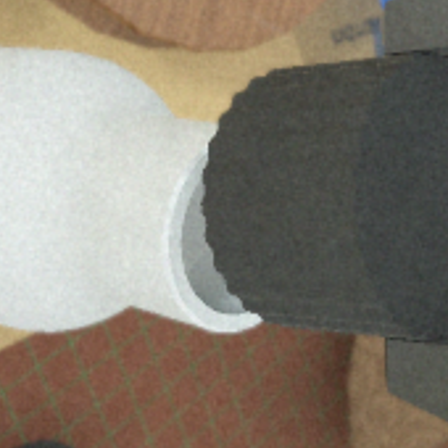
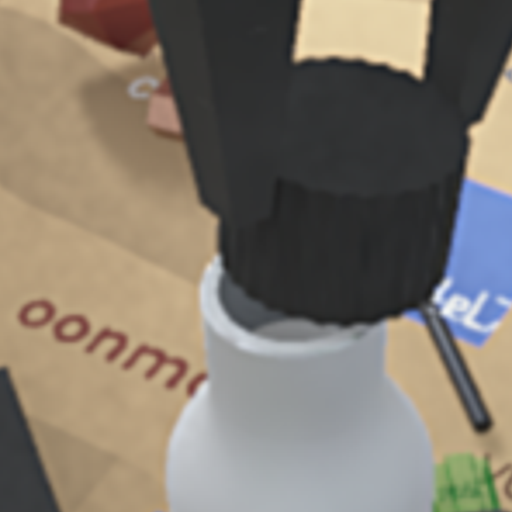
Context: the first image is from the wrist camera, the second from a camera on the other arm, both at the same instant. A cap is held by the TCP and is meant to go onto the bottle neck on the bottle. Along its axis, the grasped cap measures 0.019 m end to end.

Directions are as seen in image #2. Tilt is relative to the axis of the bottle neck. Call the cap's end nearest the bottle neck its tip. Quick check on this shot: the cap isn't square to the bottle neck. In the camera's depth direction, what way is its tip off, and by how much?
Toward the camera, 4°
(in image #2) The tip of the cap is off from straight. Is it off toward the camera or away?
toward
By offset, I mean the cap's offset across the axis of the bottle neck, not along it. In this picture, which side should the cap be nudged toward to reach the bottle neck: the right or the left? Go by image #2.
It should be nudged toward the left.
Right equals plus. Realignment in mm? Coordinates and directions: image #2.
-4.9 mm
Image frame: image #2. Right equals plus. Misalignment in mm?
4.9 mm
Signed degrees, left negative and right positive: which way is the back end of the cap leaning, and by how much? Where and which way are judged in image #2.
+7°
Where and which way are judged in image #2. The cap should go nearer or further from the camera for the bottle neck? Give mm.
Nearer, 1.2 mm.
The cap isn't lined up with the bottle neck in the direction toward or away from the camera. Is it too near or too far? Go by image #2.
Too far
